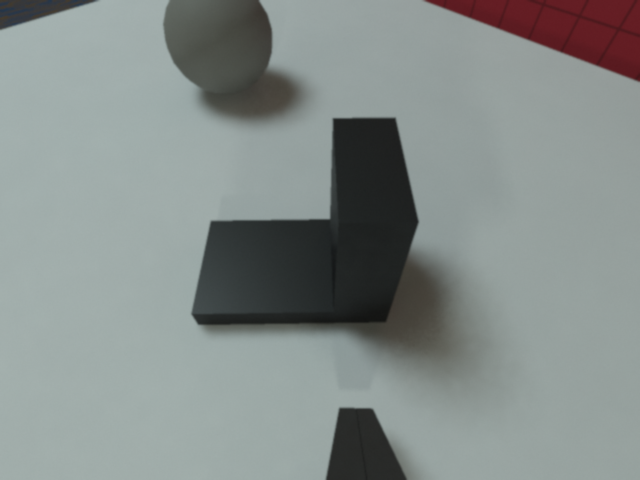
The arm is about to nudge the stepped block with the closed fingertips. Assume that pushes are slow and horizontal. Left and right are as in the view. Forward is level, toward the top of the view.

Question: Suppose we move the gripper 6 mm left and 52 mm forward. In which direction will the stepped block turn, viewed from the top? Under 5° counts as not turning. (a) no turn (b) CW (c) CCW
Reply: a

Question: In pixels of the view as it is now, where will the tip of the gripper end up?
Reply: (334, 280)

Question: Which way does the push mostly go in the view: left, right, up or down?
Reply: up

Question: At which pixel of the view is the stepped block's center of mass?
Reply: (331, 241)

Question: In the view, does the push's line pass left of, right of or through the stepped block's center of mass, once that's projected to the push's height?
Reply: Through it

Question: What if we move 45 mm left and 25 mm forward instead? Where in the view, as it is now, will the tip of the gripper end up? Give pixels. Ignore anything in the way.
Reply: (226, 344)

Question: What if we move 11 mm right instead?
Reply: (390, 420)

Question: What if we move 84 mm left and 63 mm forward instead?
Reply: (146, 258)
